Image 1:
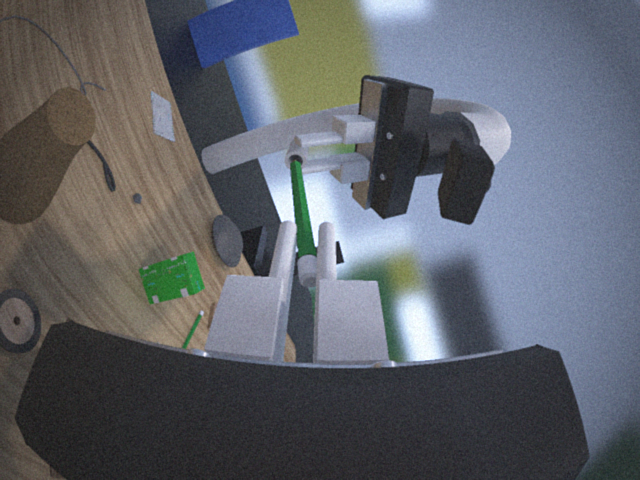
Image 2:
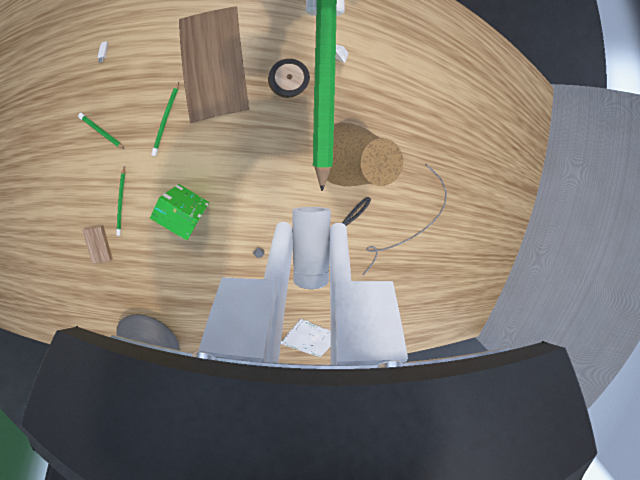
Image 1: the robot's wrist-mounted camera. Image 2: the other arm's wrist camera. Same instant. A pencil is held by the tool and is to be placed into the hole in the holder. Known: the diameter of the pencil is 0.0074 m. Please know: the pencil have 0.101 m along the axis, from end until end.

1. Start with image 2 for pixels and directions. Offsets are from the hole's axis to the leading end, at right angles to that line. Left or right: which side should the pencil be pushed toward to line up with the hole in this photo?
left

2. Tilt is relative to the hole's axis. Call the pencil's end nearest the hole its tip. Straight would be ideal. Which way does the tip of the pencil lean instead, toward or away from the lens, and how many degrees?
Away from the lens, 9°

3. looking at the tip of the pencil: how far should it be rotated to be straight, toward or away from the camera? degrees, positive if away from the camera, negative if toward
-9°
